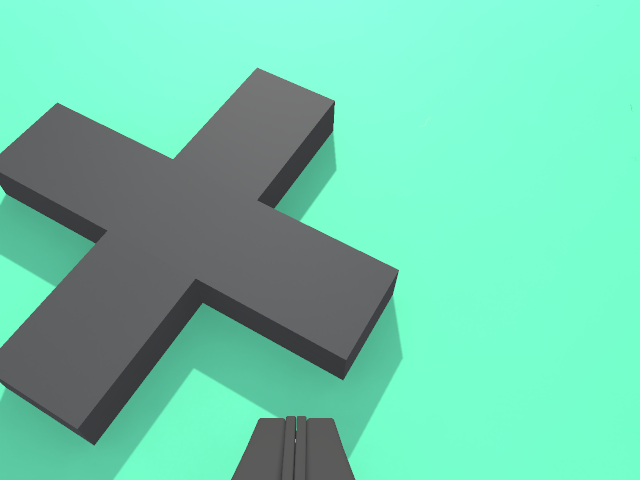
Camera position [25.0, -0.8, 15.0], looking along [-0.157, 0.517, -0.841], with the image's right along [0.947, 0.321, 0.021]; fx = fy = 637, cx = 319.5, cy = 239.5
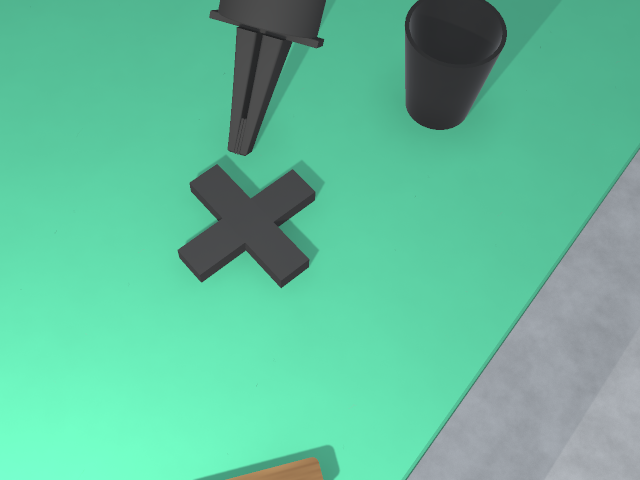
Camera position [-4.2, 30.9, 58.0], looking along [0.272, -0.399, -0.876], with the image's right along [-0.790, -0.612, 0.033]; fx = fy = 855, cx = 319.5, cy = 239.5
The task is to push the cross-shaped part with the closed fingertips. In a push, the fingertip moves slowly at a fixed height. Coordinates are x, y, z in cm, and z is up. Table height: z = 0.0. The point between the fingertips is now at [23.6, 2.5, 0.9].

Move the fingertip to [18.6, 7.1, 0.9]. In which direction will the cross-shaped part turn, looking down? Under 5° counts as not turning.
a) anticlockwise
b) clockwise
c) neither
c

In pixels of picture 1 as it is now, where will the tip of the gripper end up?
[178, 222]

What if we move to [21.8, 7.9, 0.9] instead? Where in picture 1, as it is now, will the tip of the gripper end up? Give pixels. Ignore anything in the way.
[303, 234]

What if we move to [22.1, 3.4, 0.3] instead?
[251, 403]

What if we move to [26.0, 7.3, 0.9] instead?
[451, 299]
